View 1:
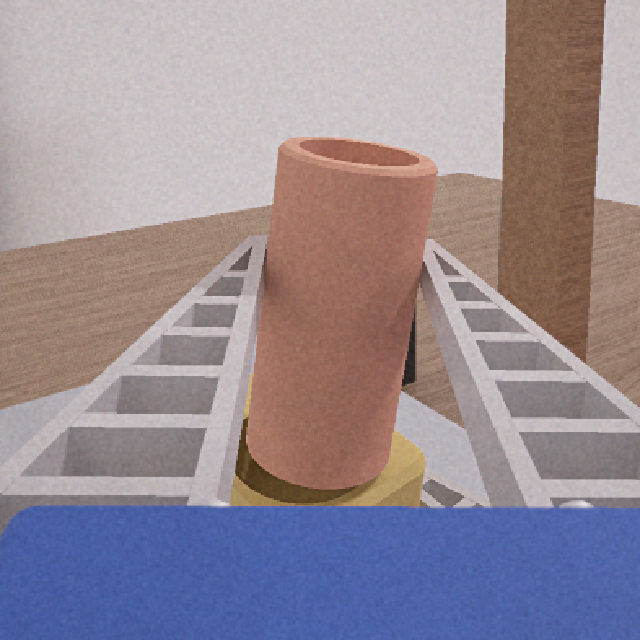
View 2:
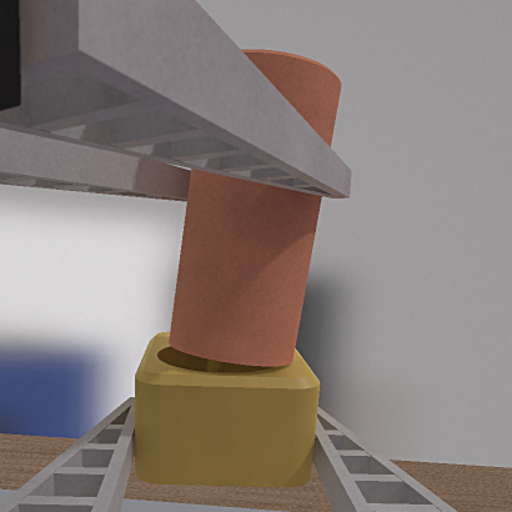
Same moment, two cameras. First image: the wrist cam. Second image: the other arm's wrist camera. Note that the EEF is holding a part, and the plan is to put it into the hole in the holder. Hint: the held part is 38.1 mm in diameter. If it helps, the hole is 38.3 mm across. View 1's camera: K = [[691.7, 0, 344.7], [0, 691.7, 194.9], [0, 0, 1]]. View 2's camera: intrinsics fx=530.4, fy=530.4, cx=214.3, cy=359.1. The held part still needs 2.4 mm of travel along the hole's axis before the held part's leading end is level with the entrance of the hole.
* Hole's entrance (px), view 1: [300, 448]
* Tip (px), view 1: [318, 441]
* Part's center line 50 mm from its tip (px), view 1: [343, 263]
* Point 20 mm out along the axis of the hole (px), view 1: [306, 385]
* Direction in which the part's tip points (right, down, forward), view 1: [-0.13, 0.96, 0.24]
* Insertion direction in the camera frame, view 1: [-0.09, 0.93, 0.35]
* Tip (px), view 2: [230, 350]
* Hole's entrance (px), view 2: [218, 355]
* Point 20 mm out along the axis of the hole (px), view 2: [221, 291]
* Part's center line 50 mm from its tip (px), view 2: [256, 181]
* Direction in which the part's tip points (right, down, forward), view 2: [-0.14, 0.97, 0.19]
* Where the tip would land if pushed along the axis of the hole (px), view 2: [230, 358]
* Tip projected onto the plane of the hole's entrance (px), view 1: [317, 448]
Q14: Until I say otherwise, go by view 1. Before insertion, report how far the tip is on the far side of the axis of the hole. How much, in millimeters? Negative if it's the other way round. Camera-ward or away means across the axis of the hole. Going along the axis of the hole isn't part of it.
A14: 0
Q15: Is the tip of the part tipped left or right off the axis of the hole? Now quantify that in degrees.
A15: Left, 2°
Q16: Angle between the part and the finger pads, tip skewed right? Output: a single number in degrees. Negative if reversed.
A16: -5
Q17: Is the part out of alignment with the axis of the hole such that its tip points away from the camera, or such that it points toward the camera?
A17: Toward
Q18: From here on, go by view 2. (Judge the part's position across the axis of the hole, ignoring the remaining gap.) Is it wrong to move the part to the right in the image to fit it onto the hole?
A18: Yes
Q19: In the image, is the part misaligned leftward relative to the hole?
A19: No
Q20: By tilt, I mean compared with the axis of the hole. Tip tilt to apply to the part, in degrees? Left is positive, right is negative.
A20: -6°
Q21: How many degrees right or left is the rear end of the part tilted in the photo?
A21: 6° right.
